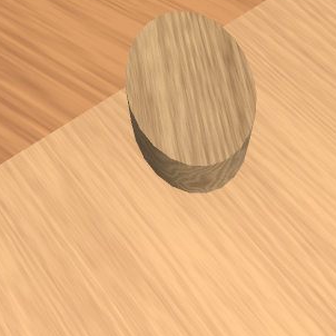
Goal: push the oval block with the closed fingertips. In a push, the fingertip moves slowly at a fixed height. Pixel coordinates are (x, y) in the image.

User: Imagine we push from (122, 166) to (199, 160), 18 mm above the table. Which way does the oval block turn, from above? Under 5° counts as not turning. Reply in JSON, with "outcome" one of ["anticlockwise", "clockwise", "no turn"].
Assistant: {"outcome": "anticlockwise"}
